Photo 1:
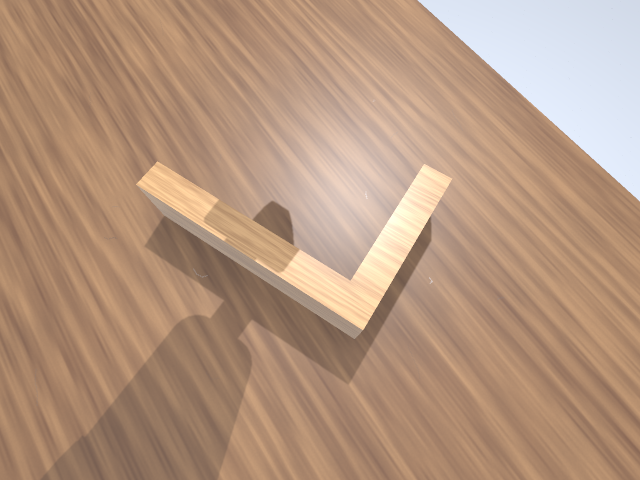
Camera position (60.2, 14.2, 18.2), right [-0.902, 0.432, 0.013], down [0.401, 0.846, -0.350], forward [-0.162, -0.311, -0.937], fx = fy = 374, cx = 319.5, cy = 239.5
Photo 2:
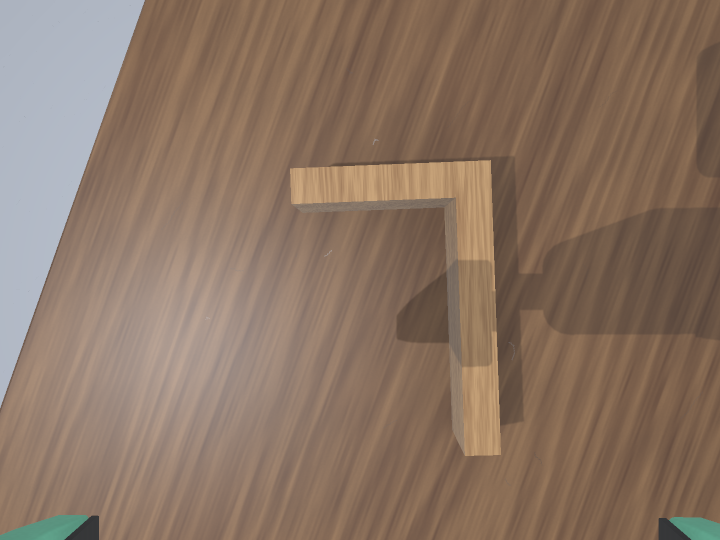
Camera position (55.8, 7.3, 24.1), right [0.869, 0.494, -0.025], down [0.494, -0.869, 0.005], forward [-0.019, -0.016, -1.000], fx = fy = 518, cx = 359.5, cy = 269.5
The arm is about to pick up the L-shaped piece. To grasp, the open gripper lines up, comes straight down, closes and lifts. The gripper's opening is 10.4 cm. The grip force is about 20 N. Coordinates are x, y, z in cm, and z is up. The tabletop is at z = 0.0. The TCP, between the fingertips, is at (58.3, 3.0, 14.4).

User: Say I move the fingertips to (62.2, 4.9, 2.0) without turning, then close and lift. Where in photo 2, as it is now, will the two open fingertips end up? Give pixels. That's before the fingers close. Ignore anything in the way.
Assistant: (354, 392) and (600, 391)

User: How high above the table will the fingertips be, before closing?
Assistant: 2.0 cm

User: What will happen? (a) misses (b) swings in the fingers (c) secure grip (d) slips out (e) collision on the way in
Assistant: c
